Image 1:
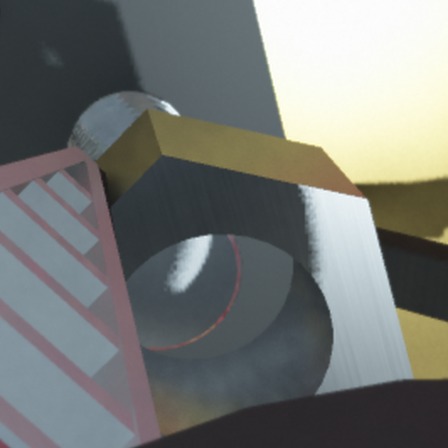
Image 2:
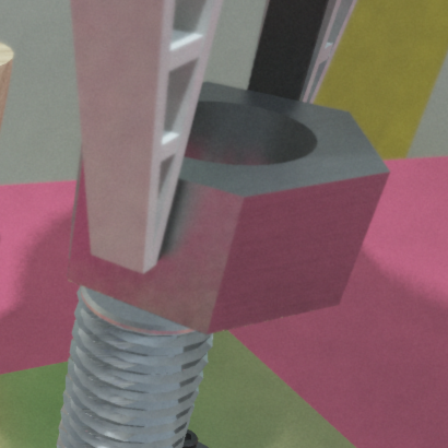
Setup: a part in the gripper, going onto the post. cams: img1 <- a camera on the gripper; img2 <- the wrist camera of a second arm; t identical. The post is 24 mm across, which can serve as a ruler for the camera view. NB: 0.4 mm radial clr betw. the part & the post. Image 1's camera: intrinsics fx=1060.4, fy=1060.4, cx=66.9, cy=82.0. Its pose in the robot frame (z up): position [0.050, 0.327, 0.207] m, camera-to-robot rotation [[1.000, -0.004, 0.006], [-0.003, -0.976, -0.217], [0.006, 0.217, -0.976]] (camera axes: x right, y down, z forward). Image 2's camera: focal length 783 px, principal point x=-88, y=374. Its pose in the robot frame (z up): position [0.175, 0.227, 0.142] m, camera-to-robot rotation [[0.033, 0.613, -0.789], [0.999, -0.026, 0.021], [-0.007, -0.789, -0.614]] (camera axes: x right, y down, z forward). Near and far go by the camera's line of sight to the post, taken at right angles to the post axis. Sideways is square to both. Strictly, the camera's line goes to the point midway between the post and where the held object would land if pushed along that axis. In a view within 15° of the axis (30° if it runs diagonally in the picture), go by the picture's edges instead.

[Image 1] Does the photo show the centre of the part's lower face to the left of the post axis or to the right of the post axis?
right
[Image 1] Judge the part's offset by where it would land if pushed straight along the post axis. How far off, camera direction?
2.9 mm too close to the camera.
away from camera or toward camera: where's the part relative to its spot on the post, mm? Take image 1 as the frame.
toward camera, 2.9 mm
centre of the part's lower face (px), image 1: x=195, y=269
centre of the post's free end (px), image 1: x=157, y=273
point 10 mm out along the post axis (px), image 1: x=164, y=305
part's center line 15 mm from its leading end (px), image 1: x=212, y=321
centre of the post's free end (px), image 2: x=150, y=289
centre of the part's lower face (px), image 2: x=192, y=256
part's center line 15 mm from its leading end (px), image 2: x=214, y=166
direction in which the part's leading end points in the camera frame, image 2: [0.01, 0.79, 0.61]
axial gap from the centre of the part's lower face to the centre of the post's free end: 8.4 mm
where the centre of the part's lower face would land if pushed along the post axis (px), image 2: x=181, y=301
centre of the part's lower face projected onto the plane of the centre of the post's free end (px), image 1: x=187, y=245
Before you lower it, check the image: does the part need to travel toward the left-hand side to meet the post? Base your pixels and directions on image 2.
Yes
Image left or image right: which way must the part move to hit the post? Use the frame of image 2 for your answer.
Image left
